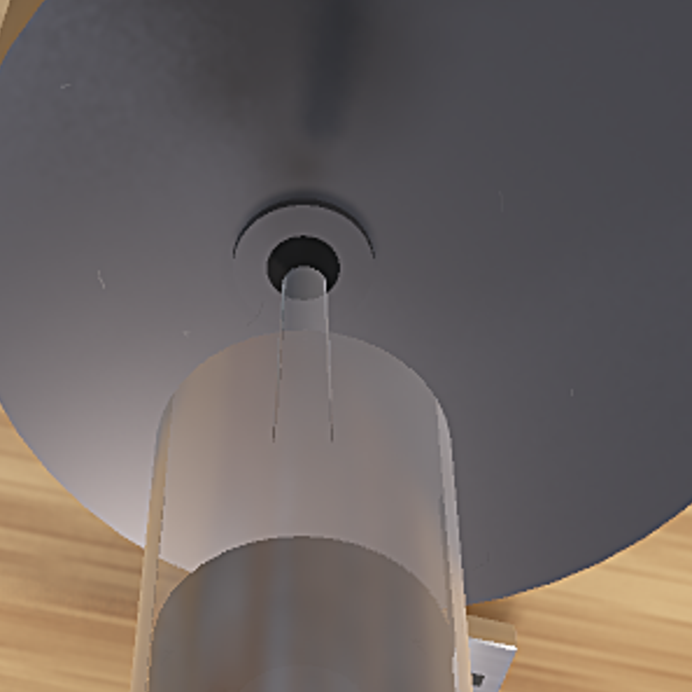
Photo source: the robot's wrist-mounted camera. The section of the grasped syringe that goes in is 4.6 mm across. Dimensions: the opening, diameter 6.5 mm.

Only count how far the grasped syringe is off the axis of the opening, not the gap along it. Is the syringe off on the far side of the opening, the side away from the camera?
No
